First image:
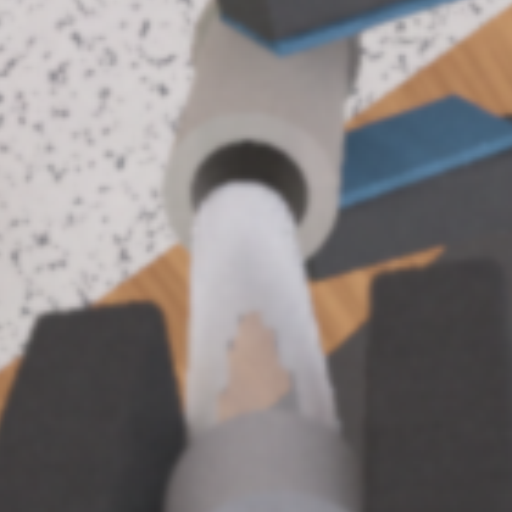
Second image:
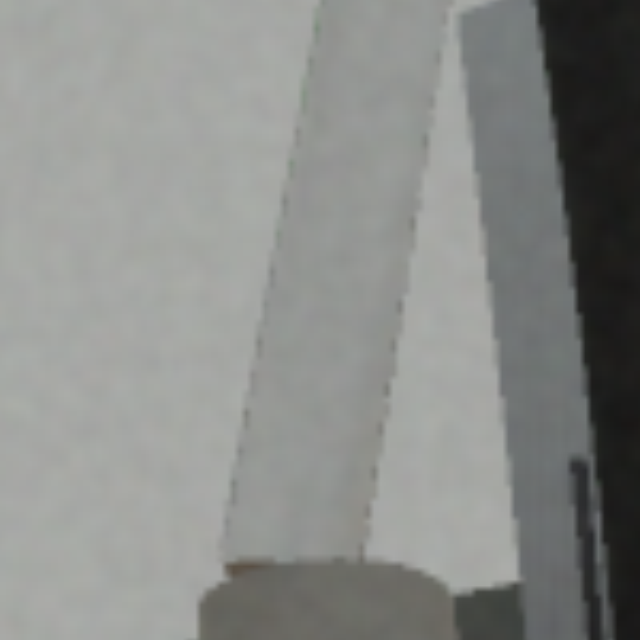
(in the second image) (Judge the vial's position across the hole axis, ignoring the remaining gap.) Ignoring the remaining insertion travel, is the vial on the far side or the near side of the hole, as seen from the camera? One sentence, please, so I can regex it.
It is on the far side.
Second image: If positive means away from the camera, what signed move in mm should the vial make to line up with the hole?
-1 mm
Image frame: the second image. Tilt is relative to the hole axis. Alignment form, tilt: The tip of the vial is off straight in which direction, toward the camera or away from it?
The tip is off straight by 7.9° away from the camera.
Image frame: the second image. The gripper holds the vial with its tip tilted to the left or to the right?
The tip is tilted to the left.
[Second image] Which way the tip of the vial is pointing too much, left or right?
It points too much to the left.
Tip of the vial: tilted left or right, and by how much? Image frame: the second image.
Left by 11.5°
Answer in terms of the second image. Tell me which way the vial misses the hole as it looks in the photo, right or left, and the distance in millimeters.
Left, 2 millimeters
